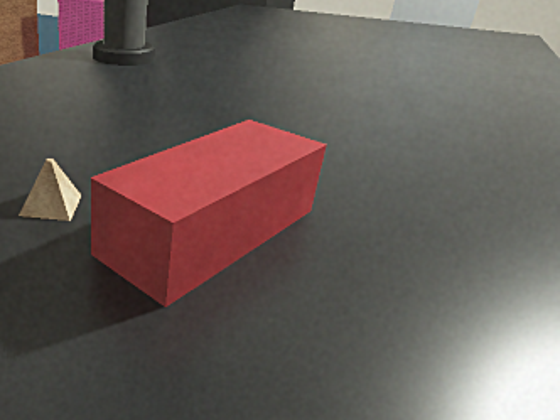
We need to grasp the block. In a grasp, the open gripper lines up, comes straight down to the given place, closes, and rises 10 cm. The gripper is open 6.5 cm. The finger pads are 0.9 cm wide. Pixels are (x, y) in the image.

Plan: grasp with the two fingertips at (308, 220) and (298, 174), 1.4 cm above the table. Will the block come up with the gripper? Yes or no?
No
